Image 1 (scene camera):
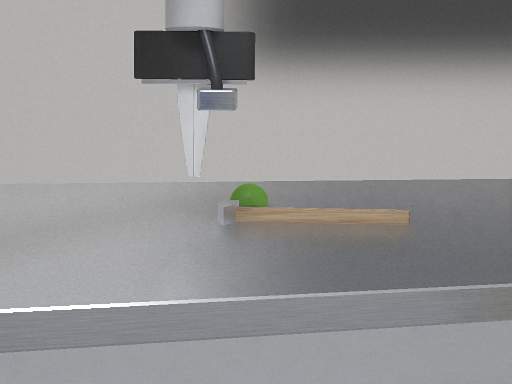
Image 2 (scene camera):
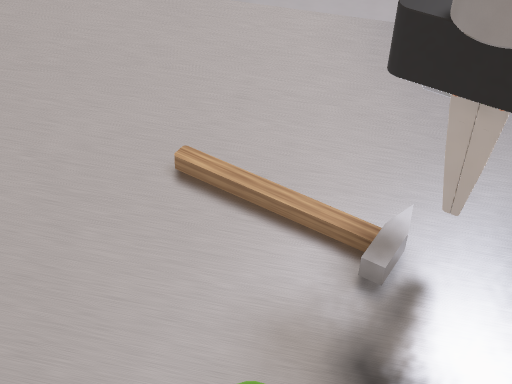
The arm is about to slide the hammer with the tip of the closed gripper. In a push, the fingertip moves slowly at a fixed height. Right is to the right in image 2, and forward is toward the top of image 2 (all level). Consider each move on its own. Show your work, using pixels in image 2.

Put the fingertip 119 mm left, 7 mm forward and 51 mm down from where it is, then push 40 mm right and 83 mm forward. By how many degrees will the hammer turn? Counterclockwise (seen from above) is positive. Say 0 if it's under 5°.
Center of mass: (370, 239)
Path: (303, 246) to (340, 184)
Looking along the push, its line passes 52 mm left of the center of mass.
Pushing on the left turns it clockwise.
Answer: -46

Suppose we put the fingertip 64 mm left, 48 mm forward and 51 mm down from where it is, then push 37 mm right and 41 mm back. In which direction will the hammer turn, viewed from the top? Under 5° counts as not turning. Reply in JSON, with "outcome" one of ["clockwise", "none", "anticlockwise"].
Center of mass: (370, 239)
Path: (361, 214) to (407, 247)
Looking along the push, its line passes 22 mm left of the center of mass.
Pushing on the left turns it clockwise.
Answer: {"outcome": "clockwise"}
